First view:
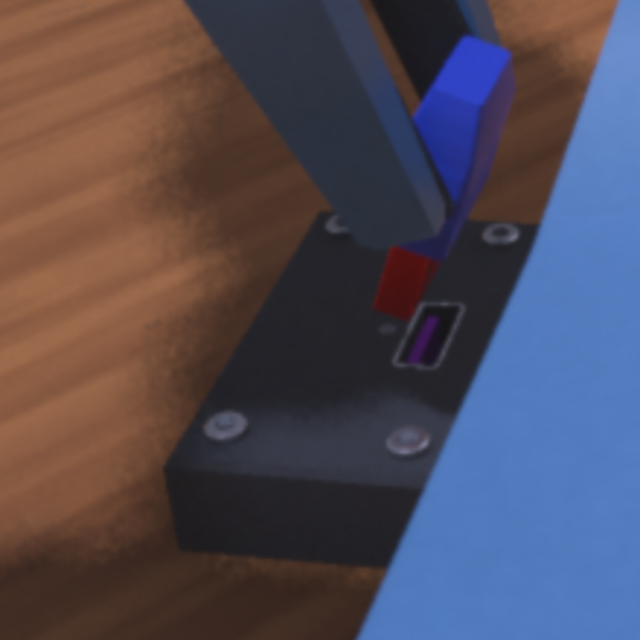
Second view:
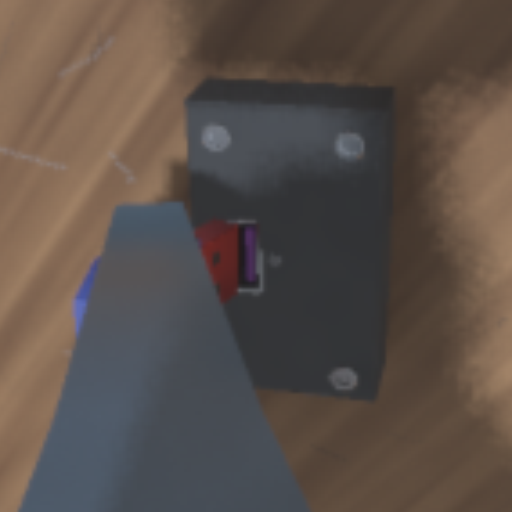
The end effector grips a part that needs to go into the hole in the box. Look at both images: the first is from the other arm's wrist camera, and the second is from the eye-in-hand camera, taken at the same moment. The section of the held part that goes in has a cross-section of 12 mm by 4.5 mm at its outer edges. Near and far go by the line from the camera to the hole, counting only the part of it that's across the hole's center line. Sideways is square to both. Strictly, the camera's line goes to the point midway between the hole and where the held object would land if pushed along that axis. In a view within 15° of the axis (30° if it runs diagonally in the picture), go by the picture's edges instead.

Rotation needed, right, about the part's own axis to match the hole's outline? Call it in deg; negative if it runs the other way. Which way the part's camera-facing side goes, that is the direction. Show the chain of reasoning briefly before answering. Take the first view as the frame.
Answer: Across its tip, its midline runs from (388, 279) to (425, 293)
Matched to the hole, that would run from (388, 279) to (425, 292)
So it's rolled about 1° left
Final answer: 1
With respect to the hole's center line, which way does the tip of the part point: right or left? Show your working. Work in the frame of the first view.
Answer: Tip at (406, 286)
30 mm back along its center line: (469, 81)
If it were straight, that would be at (381, 58)
The difference has a component of 84.9 px right
At about 9.32 px/mm, that's 84.9 / 9.32 = 9.1 mm
Its back end leans asin(9.1 / 30) = 18° that way, so its tip points left
Final answer: left
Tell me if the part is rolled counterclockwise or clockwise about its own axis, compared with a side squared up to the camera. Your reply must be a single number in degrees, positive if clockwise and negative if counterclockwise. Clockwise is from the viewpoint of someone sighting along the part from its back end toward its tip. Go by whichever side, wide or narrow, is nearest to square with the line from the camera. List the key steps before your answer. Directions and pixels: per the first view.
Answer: Across its tip, its midline runs from (388, 279) to (425, 293)
Square to the camera, that would run from (388, 281) to (425, 291)
So it's rolled about 7° clockwise
Final answer: 7
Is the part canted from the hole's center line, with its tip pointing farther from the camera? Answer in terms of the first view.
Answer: yes
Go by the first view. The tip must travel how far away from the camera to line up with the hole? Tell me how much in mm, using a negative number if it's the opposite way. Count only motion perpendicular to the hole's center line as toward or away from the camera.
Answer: 5.2
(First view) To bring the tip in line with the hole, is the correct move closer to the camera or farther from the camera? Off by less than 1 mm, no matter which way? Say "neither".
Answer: farther
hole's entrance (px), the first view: (429, 334)
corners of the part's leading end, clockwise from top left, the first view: (404, 250), (440, 263), (409, 323), (371, 310)
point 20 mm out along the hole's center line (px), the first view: (414, 194)
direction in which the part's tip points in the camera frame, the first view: [-0.32, 0.80, 0.51]
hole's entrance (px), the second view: (243, 256)
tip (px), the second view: (226, 256)
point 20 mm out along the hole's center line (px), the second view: (210, 316)
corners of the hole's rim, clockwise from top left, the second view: (228, 221), (257, 224), (259, 291), (230, 288)
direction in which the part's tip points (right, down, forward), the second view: [0.61, -0.37, 0.70]
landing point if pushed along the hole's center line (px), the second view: (243, 226)
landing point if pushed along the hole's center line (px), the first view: (415, 362)
